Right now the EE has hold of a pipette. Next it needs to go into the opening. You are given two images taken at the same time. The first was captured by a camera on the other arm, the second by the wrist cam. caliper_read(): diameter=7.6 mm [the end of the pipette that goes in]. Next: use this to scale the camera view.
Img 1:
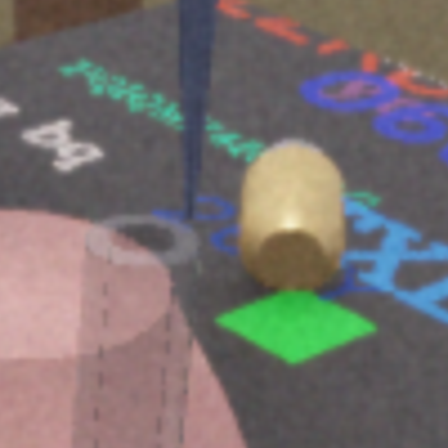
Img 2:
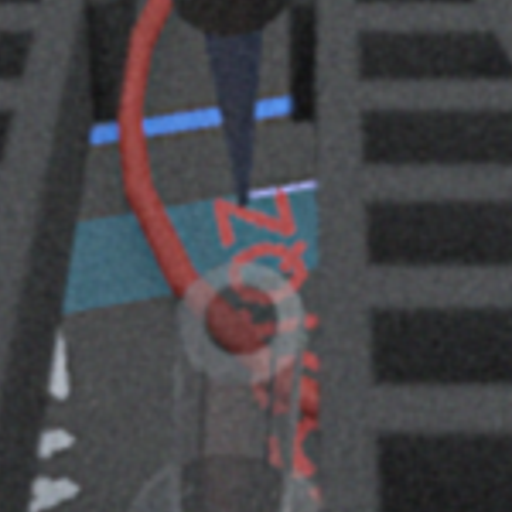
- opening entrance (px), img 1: x=143, y=238
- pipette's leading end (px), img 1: x=189, y=218
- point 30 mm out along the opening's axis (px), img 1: x=159, y=30
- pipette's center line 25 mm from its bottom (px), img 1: x=197, y=27
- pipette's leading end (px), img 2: x=242, y=202
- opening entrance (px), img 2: x=241, y=319
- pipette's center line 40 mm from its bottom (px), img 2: x=233, y=22
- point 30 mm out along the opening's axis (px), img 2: x=250, y=155
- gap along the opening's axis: 8 mm
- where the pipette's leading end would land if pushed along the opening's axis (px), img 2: x=240, y=241
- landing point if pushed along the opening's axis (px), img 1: x=185, y=270
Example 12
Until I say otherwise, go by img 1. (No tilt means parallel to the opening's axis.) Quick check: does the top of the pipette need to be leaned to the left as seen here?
No.
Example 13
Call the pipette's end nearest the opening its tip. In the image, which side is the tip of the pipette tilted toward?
Right
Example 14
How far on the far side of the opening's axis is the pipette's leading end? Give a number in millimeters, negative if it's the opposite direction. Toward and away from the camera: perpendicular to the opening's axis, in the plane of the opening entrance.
-9
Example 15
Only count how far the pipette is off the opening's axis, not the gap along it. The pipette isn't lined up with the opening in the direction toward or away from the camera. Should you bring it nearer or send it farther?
Farther
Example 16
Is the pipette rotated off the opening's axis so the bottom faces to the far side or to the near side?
near side
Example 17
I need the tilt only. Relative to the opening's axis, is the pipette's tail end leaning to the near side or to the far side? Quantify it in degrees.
far side, 10 degrees
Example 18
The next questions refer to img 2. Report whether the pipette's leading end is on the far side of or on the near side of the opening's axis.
far side
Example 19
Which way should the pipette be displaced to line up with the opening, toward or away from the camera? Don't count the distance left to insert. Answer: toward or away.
toward
